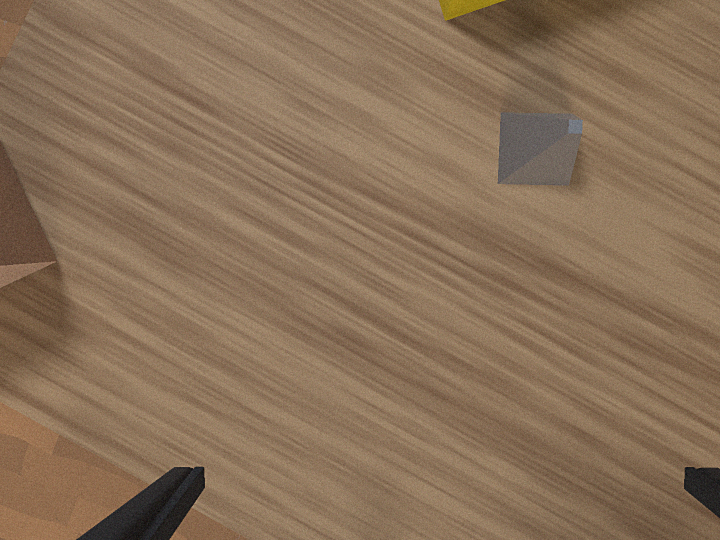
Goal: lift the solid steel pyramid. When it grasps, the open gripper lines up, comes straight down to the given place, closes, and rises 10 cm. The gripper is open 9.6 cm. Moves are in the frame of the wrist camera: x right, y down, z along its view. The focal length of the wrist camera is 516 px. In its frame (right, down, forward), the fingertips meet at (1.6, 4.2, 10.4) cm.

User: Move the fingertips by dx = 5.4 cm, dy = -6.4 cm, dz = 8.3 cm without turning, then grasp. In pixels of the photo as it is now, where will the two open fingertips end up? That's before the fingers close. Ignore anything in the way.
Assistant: (421, 211) and (689, 206)

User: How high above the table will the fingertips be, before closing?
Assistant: 2.4 cm

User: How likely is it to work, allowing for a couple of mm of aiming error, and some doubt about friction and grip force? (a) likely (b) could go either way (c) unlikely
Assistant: c

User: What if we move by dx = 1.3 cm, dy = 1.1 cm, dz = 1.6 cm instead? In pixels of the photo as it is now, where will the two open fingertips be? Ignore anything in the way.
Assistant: (282, 495) and (695, 497)

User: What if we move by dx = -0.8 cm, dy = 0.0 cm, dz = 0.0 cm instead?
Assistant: (168, 476) and (644, 477)

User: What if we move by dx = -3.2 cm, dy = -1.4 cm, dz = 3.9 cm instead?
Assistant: (131, 370) and (475, 368)

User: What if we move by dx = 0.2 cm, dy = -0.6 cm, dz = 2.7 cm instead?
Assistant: (243, 411) and (623, 410)

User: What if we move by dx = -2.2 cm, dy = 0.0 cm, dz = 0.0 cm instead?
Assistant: (100, 476) and (574, 477)
